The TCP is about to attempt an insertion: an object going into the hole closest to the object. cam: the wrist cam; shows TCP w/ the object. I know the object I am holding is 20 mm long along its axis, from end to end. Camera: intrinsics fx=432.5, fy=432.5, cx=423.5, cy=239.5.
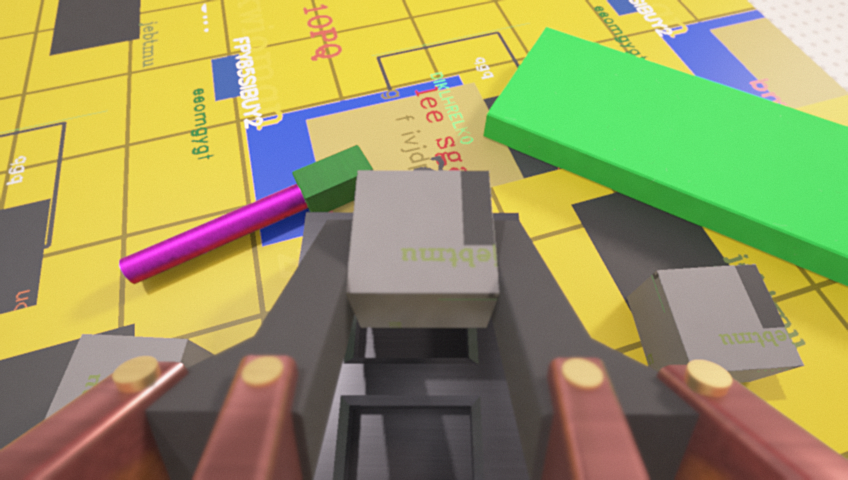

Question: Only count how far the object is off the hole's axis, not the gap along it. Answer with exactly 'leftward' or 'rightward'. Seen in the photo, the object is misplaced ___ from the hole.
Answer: rightward
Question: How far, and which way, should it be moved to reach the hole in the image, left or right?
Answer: 3.3 mm left
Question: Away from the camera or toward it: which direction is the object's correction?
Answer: Toward the camera.
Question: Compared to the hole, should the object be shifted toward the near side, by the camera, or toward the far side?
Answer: Toward the near side, 1.5 mm.
